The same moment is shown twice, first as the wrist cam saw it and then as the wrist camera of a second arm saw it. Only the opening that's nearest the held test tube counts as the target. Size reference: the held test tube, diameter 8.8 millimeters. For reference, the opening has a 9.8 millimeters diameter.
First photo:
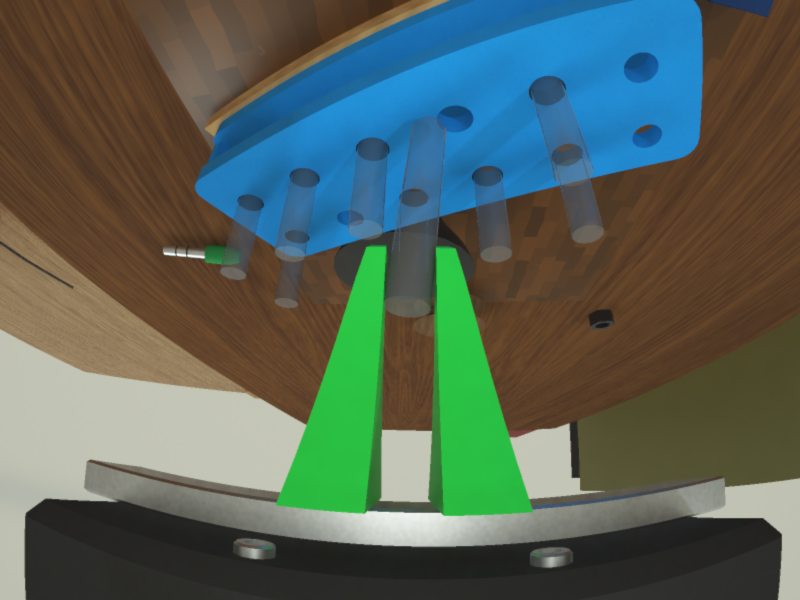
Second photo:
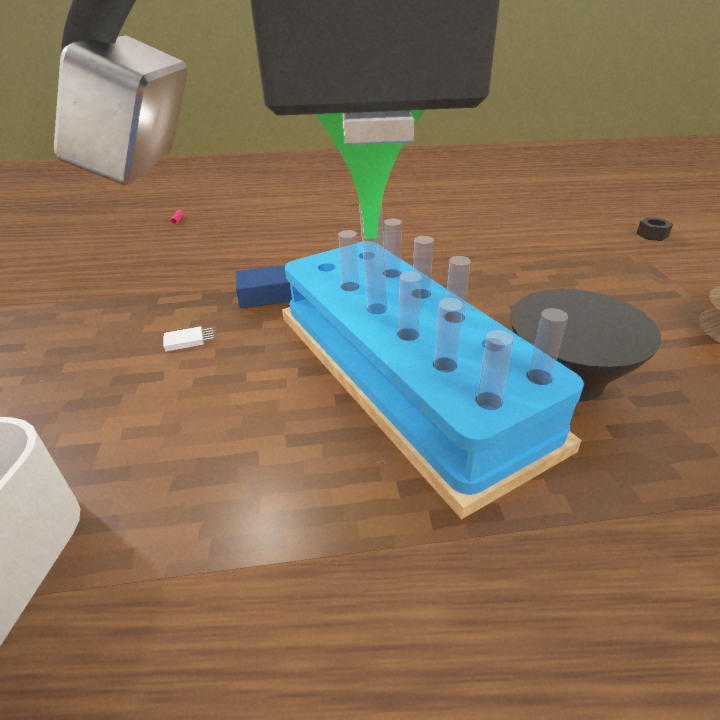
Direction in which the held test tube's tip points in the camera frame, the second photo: [0.08, 0.73, 0.68]
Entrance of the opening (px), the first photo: (455, 119)
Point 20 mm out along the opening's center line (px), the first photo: (459, 174)
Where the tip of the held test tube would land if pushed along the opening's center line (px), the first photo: (429, 117)
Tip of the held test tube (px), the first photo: (429, 128)
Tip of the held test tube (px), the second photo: (377, 308)
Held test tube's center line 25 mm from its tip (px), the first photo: (420, 199)
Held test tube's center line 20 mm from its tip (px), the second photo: (374, 271)
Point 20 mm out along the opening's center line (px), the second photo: (376, 270)
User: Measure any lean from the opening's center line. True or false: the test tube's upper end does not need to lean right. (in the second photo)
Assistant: false
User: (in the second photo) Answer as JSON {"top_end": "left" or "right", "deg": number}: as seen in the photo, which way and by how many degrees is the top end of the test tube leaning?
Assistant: {"top_end": "left", "deg": 3}
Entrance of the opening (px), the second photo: (377, 308)
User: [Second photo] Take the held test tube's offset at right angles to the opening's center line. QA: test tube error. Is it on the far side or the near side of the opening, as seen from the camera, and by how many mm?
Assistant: Near side, 6.9 mm
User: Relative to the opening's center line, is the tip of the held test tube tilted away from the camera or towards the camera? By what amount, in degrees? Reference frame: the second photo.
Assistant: 6 degrees away
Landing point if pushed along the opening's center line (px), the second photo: (377, 316)
